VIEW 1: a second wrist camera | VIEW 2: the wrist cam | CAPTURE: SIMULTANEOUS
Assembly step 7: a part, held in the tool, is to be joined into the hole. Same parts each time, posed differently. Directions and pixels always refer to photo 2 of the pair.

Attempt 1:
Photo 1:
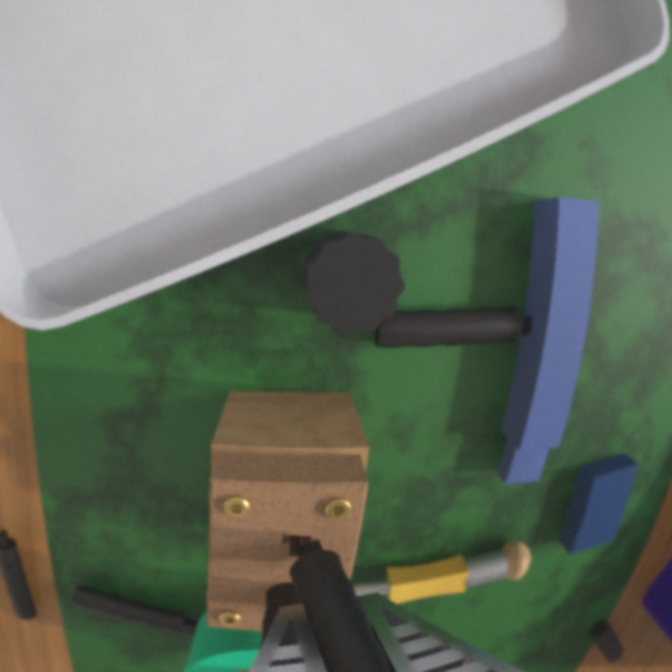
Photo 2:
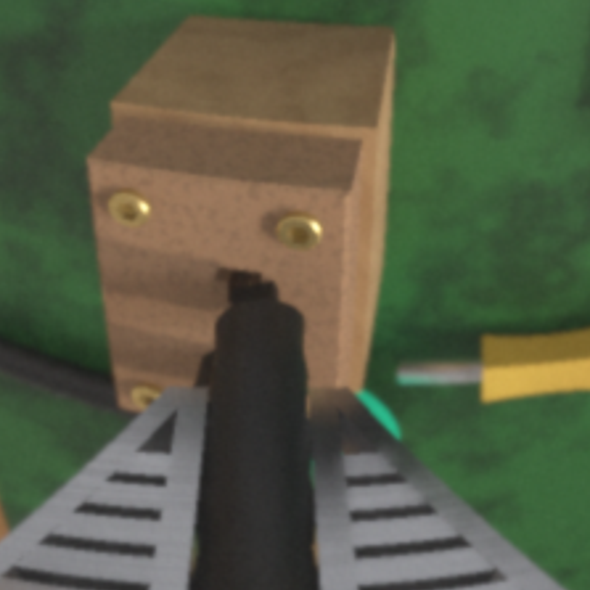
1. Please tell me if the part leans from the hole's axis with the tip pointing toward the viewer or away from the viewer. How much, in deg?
3° away
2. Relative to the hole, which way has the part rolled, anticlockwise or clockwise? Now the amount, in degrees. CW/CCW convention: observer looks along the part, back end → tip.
18° anticlockwise
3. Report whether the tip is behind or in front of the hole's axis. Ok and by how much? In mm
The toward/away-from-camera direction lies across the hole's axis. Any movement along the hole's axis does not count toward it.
0.1 mm behind
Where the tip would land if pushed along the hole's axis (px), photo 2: x=261, y=295

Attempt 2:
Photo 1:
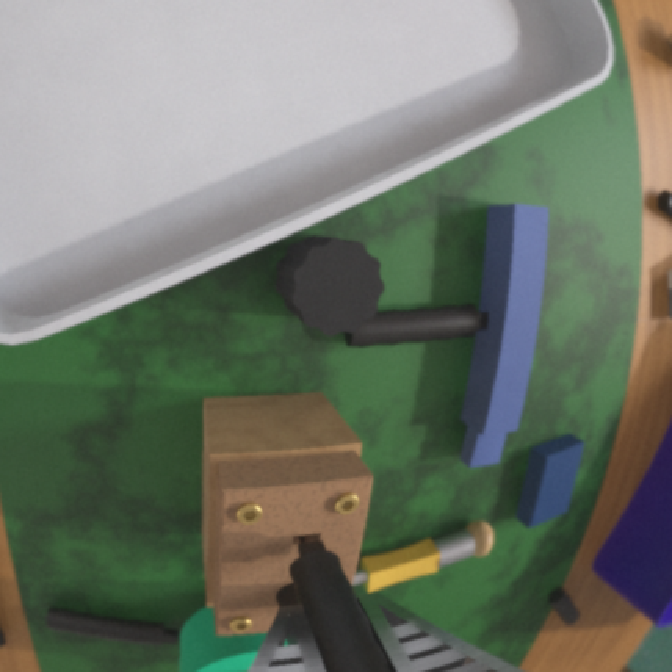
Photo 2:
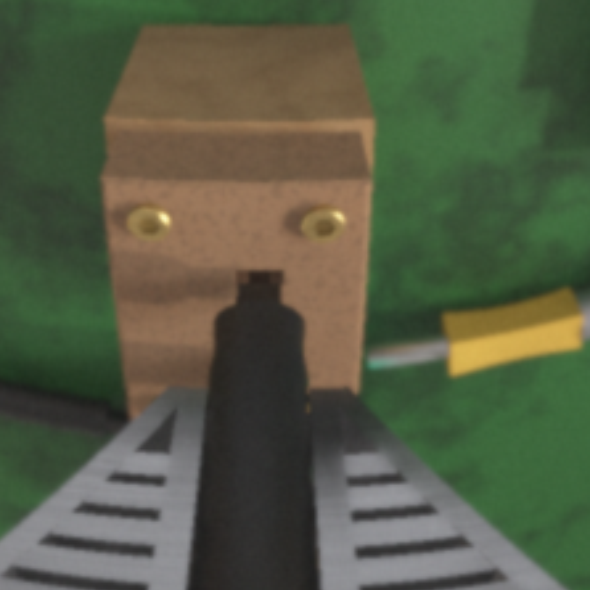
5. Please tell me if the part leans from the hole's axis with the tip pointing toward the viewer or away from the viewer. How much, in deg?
0°
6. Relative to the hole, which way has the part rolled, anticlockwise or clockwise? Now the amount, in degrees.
0°
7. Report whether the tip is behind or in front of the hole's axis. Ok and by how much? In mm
0.2 mm in front
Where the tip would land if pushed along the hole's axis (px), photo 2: x=259, y=285

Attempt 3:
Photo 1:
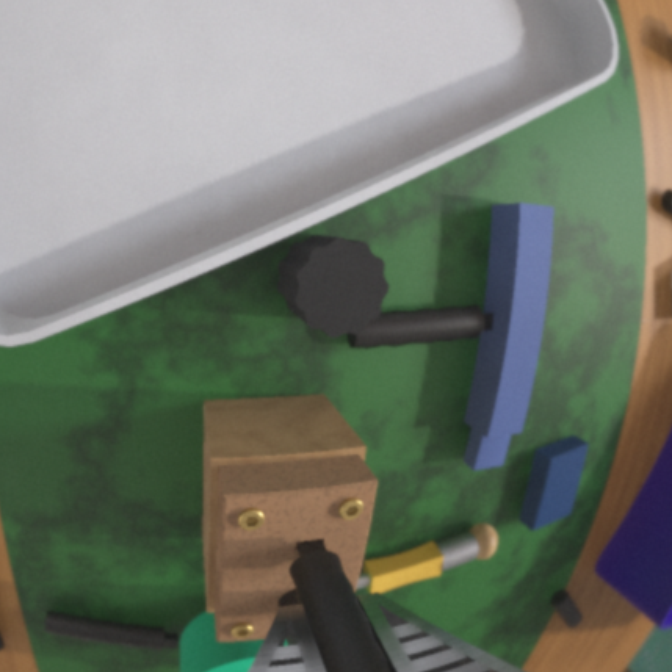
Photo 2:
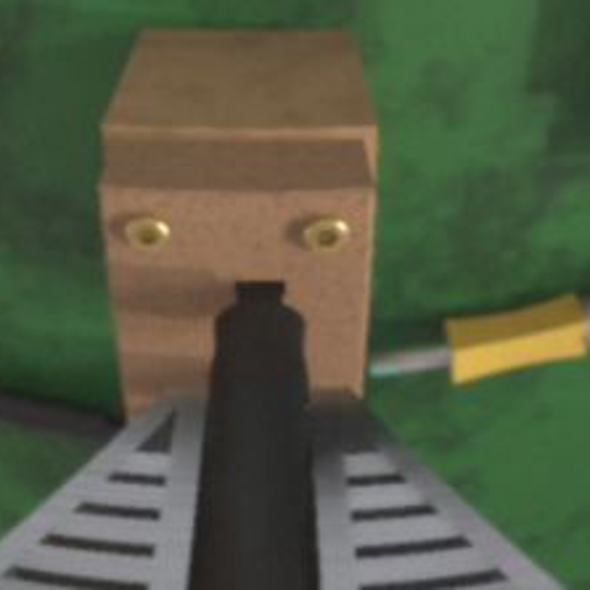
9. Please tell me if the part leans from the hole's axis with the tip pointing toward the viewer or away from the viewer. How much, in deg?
0°
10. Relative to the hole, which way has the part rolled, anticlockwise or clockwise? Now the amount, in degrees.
0°
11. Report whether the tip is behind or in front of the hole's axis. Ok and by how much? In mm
0.0 mm
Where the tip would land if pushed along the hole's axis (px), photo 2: x=260, y=297

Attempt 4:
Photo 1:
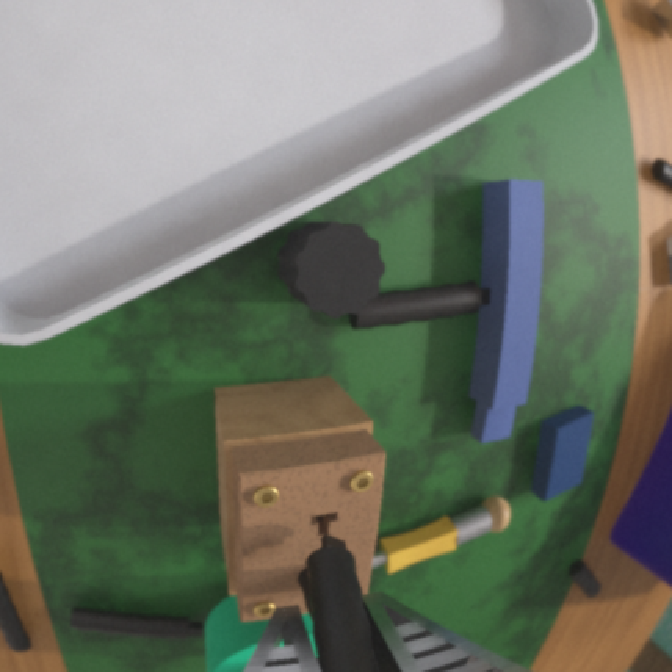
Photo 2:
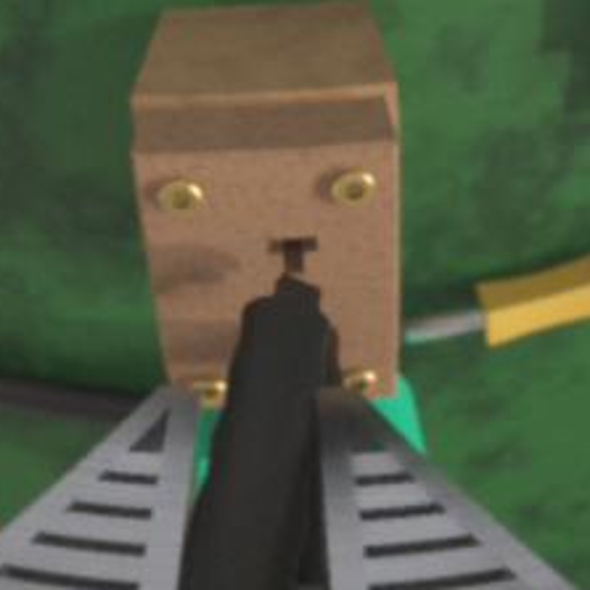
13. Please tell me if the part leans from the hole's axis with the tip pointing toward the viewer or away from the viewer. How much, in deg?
5° toward
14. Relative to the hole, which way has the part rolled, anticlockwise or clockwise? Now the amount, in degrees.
33° clockwise
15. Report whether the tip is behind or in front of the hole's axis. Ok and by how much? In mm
1.6 mm behind
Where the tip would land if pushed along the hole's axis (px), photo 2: x=290, y=266
